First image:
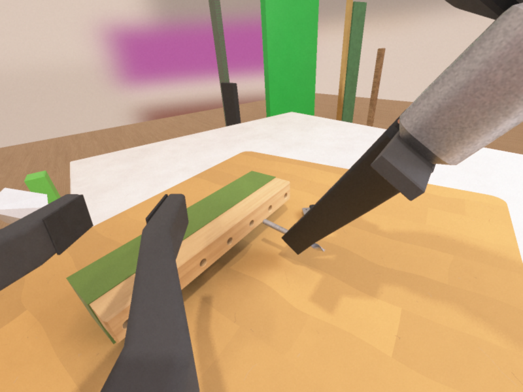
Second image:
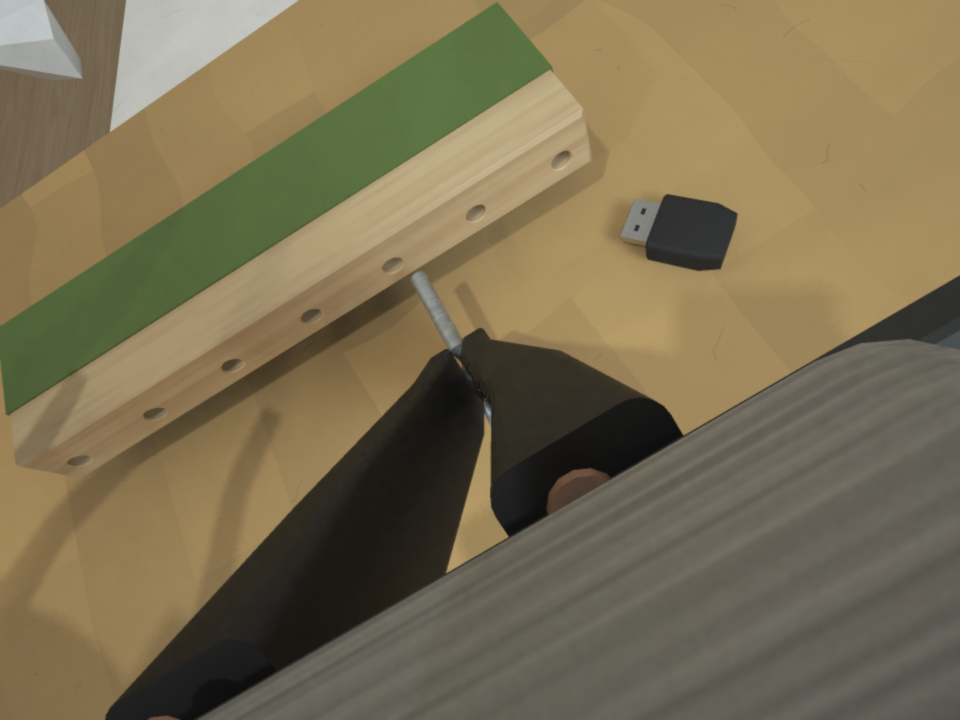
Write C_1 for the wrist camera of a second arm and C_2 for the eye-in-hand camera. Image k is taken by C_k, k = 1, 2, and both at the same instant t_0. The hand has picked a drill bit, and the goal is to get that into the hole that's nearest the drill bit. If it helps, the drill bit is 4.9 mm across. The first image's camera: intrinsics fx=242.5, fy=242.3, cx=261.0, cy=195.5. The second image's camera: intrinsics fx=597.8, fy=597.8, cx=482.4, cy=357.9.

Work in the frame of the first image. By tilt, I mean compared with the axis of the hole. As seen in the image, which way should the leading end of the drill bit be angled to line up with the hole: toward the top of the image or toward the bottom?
bottom
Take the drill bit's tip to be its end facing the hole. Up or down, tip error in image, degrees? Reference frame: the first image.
Up 4°
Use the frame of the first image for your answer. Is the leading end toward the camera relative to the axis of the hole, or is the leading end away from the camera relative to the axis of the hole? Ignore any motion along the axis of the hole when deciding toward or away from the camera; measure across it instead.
Away
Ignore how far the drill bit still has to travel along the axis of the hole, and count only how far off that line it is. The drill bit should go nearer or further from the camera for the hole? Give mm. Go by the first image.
Nearer, 1.8 mm.
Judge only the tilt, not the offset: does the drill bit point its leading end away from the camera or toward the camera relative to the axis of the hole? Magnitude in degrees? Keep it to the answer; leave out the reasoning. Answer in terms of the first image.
4° toward
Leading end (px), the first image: [263, 221]
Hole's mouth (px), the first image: [251, 223]
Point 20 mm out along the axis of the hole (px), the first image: [269, 230]
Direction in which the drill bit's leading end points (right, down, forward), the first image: [-0.80, -0.34, 0.49]
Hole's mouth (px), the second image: [393, 265]
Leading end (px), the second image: [417, 275]
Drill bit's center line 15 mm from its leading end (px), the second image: [439, 316]
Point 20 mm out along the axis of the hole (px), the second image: [418, 315]
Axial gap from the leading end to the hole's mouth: 10.0 mm
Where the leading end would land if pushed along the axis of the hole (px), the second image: [404, 251]
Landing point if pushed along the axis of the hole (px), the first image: [255, 217]
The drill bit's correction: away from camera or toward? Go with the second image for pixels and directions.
Away from the camera.
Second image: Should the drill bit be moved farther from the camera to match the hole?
Yes
